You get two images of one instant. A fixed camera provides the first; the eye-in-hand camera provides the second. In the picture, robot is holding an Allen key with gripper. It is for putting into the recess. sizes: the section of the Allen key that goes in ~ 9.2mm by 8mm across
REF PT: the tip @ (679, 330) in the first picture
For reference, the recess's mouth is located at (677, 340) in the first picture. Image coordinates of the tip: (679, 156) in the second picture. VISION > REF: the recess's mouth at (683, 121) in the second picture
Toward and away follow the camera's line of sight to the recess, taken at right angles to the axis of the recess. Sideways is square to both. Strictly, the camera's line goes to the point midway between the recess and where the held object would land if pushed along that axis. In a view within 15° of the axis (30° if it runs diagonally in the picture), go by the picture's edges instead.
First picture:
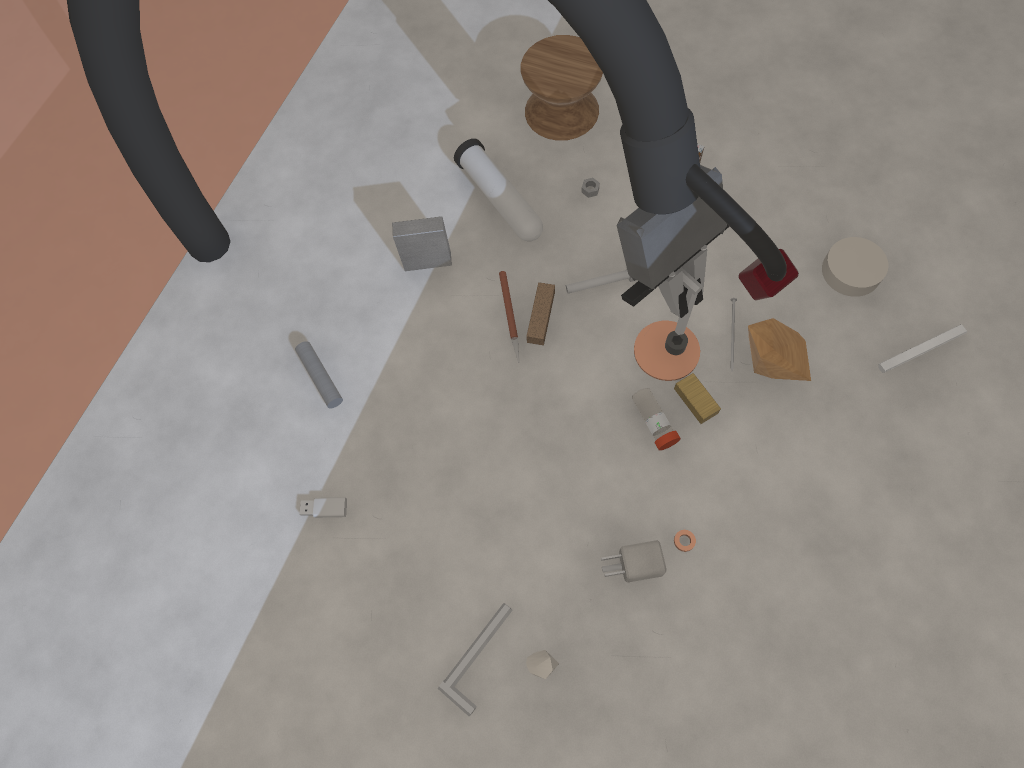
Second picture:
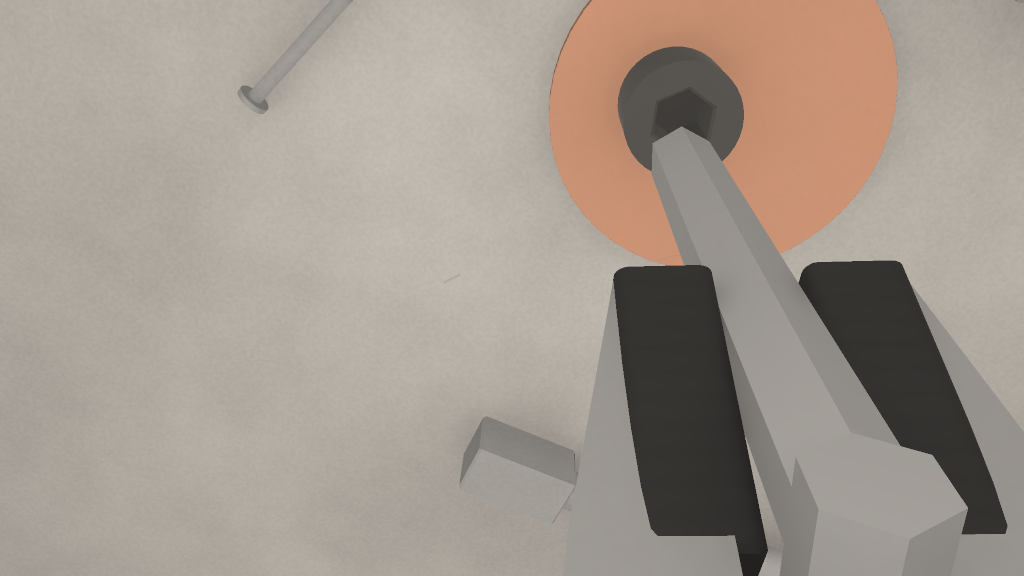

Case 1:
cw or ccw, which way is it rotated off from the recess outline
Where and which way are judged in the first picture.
ccw
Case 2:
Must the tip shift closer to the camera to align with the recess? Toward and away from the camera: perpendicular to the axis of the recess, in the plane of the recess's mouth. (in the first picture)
yes
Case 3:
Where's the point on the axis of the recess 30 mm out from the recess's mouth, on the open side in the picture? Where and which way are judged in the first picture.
(682, 324)
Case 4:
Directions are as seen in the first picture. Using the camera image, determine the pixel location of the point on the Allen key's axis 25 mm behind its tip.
(684, 317)
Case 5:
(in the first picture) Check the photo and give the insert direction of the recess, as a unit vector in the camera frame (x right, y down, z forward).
[0.06, 0.38, 0.92]
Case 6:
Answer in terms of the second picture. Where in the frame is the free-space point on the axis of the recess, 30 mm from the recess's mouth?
(719, 184)
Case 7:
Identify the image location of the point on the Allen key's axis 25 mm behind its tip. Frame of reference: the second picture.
(710, 221)
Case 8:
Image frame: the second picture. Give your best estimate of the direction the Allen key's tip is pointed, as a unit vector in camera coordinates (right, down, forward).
[0.04, -0.44, 0.90]
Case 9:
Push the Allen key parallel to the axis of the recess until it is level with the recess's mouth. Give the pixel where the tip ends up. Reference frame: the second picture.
(668, 133)
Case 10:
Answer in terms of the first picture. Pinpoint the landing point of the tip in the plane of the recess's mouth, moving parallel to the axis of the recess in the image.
(677, 337)
